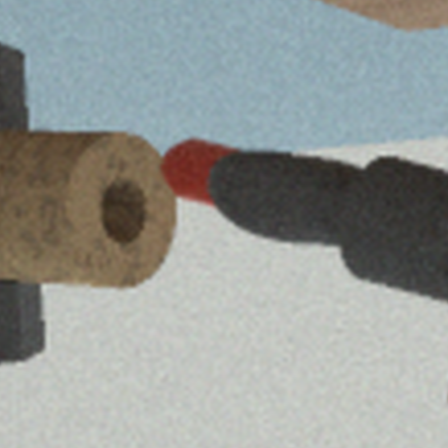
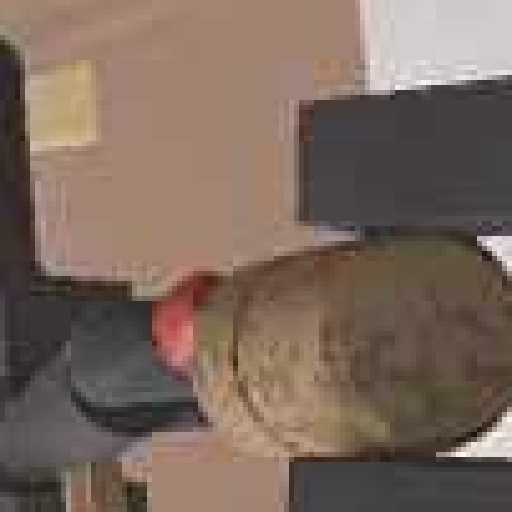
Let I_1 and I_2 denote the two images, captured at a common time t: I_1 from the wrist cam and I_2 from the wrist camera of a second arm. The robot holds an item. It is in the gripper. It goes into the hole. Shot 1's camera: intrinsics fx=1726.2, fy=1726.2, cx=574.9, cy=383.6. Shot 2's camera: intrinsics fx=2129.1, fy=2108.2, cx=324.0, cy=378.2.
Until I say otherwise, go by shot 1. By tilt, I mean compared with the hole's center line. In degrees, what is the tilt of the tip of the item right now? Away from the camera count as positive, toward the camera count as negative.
+3°
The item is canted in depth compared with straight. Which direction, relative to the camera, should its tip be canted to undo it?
Toward the camera
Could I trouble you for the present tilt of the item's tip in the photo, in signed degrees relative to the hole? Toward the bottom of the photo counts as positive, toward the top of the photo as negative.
-10°
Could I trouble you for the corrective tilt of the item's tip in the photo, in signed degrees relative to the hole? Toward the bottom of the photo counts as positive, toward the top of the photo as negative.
+10°
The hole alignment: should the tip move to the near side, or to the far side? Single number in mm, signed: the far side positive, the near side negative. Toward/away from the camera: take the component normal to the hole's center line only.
-3.5
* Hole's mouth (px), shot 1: (123, 210)
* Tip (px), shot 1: (176, 165)
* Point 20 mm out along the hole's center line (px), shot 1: (298, 219)
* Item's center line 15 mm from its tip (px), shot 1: (299, 197)
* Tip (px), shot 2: (218, 302)
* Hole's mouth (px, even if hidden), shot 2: (282, 358)
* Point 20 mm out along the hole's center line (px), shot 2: (186, 371)
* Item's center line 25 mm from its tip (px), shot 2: (127, 374)
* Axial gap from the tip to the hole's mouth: 3.1 mm
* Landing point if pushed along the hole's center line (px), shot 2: (234, 298)
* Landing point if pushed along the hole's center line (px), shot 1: (151, 164)
